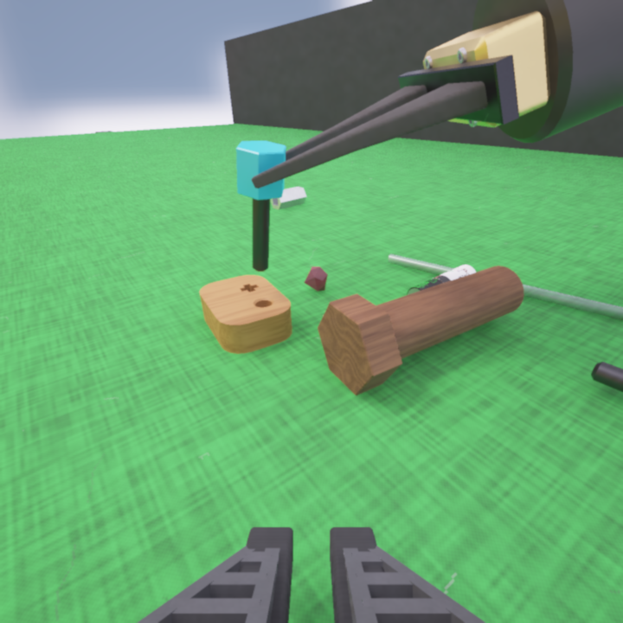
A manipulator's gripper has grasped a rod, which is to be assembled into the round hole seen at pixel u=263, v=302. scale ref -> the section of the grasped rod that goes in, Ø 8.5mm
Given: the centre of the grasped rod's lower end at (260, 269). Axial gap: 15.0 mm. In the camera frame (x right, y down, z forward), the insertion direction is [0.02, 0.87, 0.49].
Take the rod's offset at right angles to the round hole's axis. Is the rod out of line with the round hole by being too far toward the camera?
No
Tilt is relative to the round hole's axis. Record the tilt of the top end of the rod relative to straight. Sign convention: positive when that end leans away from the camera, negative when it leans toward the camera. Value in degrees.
-7°
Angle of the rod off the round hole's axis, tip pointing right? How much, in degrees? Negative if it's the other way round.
-5
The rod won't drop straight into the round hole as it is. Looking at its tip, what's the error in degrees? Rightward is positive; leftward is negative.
-5°
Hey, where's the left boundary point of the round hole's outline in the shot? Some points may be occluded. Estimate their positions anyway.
(255, 303)
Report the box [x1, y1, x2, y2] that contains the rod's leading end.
[255, 266, 265, 271]
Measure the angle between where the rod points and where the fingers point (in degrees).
64 deg
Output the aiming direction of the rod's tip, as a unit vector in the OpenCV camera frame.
[-0.09, 0.81, 0.58]
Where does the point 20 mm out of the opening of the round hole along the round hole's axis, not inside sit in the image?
(260, 266)
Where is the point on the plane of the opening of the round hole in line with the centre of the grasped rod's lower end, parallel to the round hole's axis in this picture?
(262, 294)
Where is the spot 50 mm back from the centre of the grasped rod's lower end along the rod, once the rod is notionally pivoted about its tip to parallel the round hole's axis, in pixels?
(250, 168)
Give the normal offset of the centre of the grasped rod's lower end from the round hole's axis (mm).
9 mm
